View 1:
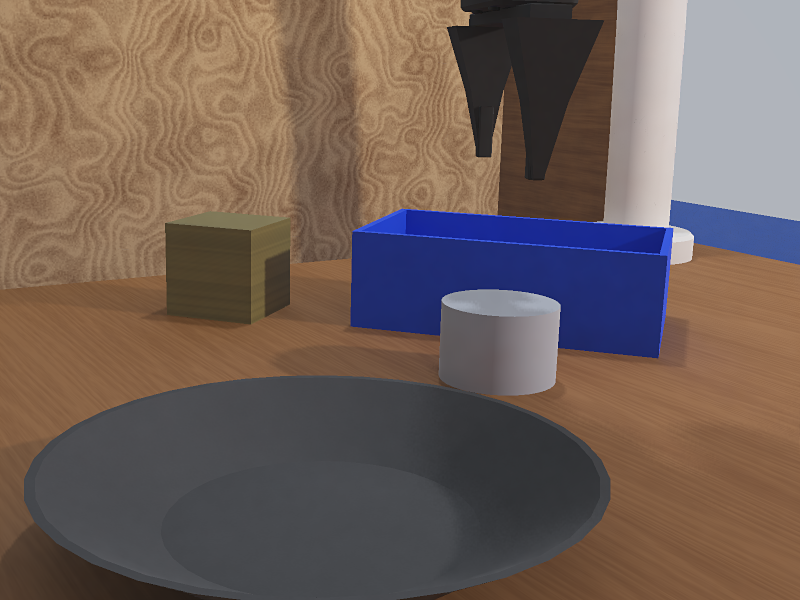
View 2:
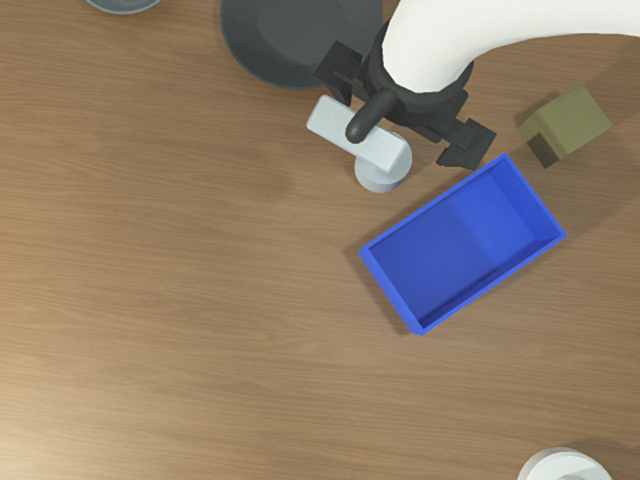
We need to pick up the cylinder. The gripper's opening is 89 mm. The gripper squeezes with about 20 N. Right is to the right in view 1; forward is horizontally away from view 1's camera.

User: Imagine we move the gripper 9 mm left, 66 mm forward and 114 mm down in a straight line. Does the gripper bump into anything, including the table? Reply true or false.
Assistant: true
